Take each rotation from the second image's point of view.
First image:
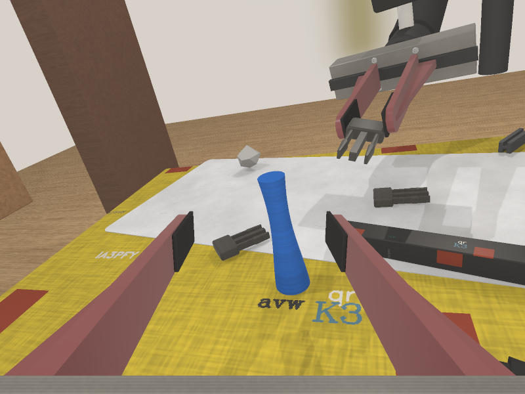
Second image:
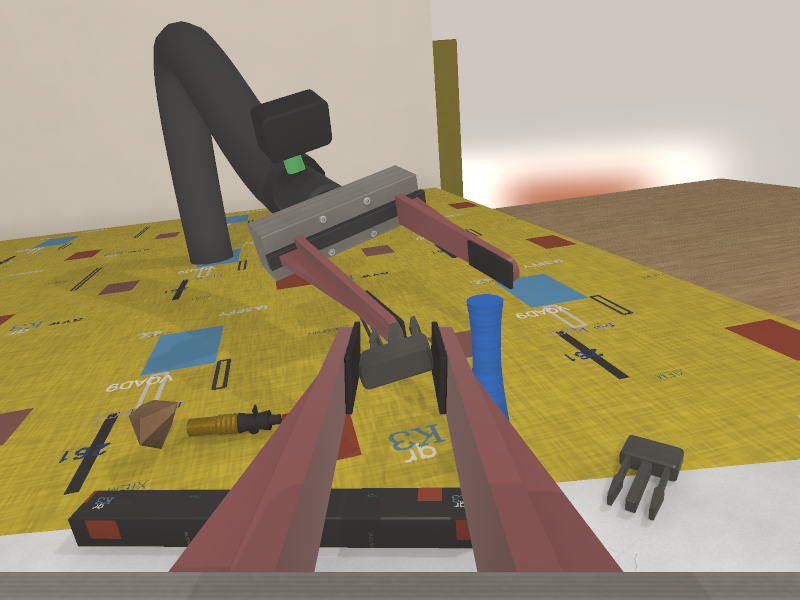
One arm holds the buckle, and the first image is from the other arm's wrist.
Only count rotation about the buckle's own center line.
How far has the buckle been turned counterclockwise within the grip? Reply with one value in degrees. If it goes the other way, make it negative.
+18.3

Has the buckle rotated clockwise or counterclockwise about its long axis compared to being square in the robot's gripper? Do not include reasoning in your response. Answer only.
counterclockwise

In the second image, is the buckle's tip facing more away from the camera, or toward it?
away
